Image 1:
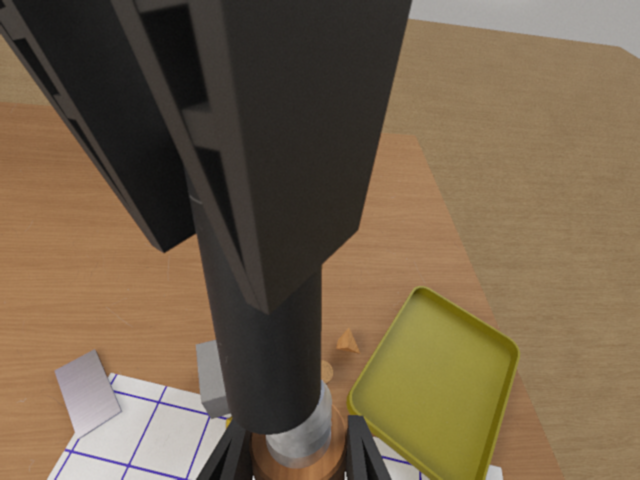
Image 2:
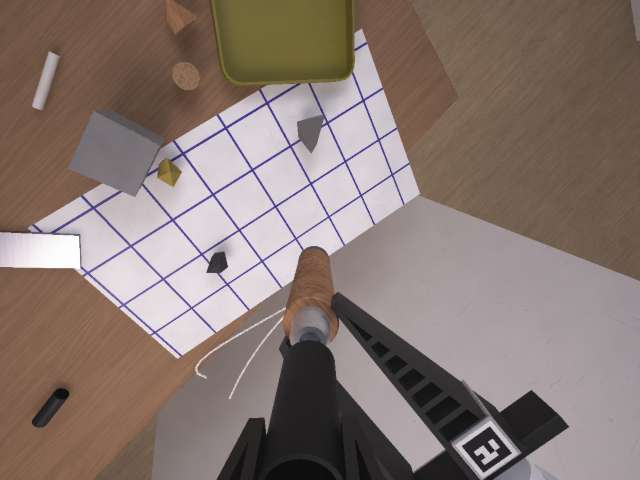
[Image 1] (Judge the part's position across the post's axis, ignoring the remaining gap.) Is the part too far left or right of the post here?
left
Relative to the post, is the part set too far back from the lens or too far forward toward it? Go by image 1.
Too far forward toward the lens, 3.4 mm.
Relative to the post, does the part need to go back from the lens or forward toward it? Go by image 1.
Back from the lens, 3.4 mm.
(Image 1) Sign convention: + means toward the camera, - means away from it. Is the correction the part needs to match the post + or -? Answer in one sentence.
The correction is -.
